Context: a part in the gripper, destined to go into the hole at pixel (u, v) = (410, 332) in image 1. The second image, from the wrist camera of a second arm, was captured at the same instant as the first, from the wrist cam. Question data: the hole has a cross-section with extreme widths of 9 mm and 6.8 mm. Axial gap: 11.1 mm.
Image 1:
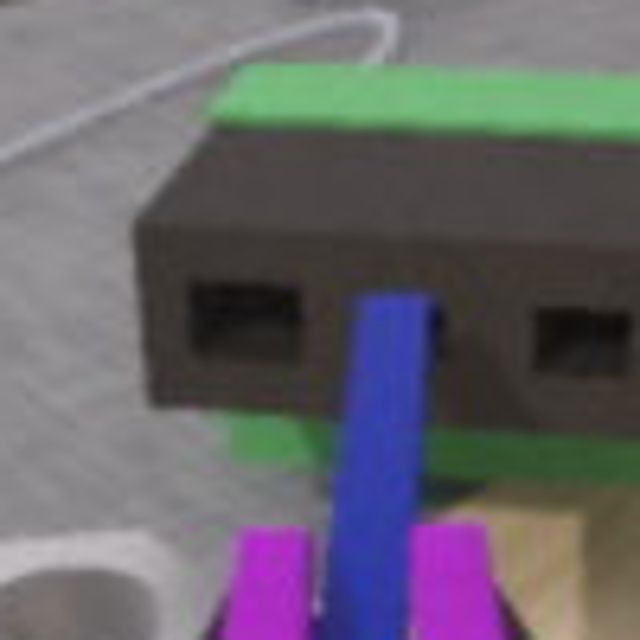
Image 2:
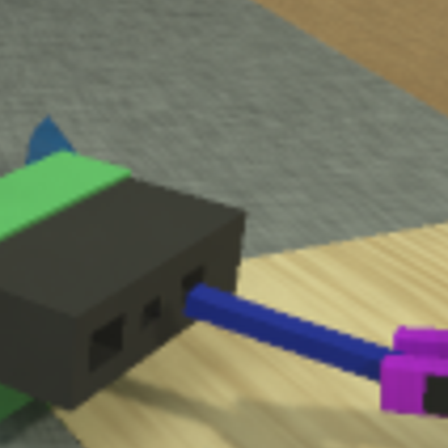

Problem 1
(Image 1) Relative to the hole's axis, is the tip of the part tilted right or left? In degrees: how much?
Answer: Left, 8°

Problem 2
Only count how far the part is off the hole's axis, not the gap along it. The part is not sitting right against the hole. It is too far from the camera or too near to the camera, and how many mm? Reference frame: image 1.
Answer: Too near to the camera, by 7 mm.
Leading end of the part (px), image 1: (395, 315)
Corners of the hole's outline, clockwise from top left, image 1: (375, 306), (445, 310), (445, 358), (376, 354)
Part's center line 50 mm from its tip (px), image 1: (369, 575)
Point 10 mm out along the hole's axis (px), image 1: (396, 368)
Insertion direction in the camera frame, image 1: [0.17, -0.42, 0.89]
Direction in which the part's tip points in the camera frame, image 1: [0.05, -0.49, 0.87]
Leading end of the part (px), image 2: (191, 299)
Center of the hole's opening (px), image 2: (151, 312)
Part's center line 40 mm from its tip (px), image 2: (342, 351)
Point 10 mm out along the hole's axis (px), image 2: (184, 324)
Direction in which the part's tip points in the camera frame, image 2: [-0.87, -0.34, 0.35]
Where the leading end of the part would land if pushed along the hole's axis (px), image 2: (154, 286)
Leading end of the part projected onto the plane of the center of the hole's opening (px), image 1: (411, 277)
